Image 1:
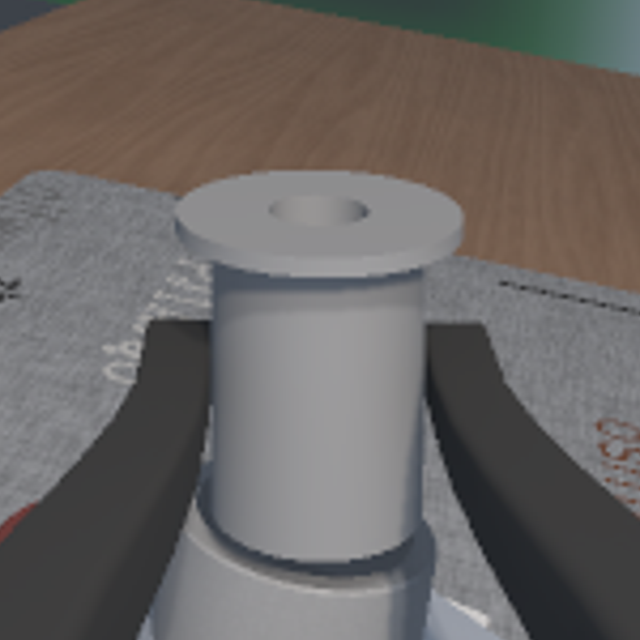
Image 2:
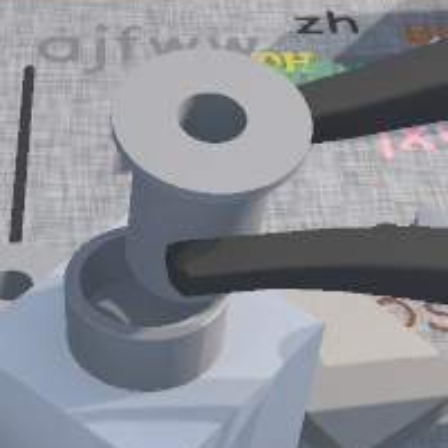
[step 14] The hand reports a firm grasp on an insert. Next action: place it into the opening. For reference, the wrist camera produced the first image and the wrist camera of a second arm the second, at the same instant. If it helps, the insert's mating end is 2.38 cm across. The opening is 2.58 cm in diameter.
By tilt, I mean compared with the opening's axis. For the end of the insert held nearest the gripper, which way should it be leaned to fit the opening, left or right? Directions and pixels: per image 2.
left
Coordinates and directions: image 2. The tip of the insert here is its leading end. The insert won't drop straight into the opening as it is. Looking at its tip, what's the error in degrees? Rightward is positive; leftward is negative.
-3.1°
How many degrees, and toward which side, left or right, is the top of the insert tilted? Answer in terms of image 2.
3.1 degrees, right
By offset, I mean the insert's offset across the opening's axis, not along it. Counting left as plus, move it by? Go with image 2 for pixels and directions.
7.6 mm
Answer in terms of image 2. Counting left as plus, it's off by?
-7.6 mm
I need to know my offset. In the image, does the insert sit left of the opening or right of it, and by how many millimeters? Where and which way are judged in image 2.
Right of it, 7.6 mm
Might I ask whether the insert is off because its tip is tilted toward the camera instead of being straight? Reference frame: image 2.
No
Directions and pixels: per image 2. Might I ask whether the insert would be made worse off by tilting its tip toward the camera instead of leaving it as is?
No
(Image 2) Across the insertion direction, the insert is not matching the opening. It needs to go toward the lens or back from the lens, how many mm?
Toward the lens, 2.1 mm.
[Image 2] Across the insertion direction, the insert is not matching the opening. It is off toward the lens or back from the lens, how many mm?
Back from the lens, 2.1 mm.
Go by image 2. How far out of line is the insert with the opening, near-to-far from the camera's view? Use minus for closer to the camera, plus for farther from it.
+2.1 mm
